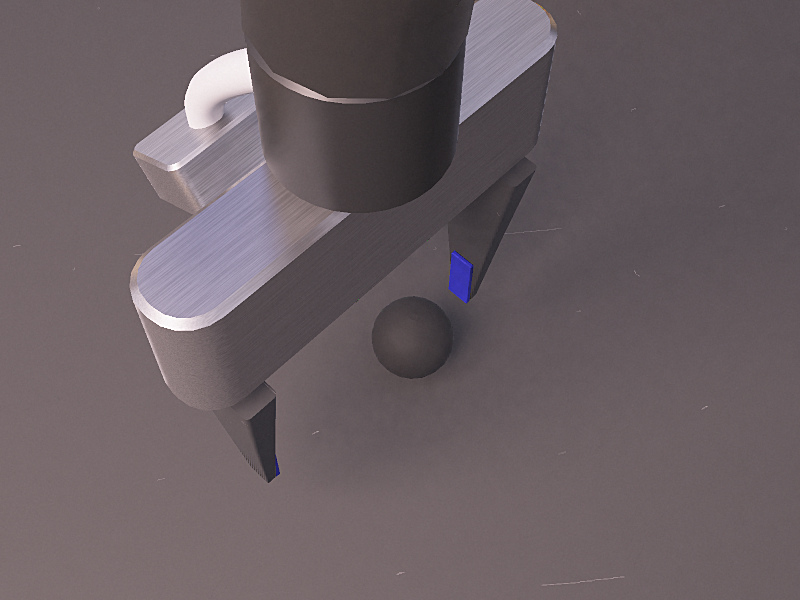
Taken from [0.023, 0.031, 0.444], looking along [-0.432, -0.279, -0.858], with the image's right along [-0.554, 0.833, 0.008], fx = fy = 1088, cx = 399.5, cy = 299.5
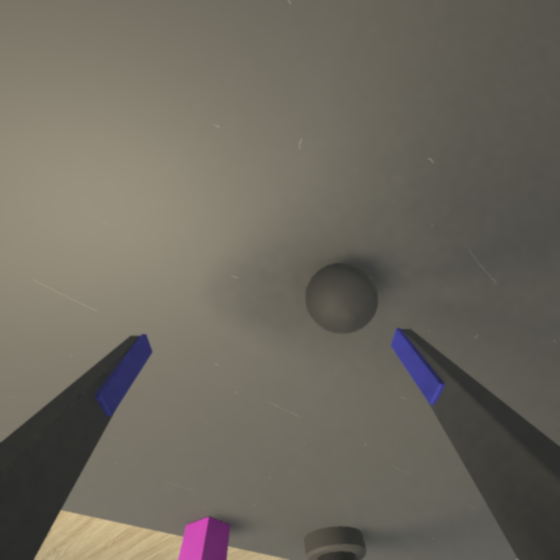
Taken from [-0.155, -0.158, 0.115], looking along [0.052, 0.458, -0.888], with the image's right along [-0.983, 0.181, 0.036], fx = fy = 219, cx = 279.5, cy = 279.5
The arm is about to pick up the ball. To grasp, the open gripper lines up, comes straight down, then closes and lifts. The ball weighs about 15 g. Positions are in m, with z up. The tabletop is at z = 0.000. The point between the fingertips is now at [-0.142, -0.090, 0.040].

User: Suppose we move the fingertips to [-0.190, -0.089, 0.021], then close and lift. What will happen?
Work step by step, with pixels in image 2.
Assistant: Open fingertips: [258, 303] and [467, 299]
Their height above the table: 0.021 m
Way in: clear.
The fingers overlap it by 0.016 m from their tips.
Width at the pads: 0.035 m
Once gripped, the pads press on it about 10° from head-on.
Weight: about 15 g
Center of mass: [340, 297], 0.001 m horizontally from the middle of where it's gripped
The pads can hold that.
Answer: It's held firmly, and lifts cleanly.

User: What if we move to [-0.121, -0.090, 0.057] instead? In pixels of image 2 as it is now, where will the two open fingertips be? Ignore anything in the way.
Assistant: [73, 384] and [359, 376]
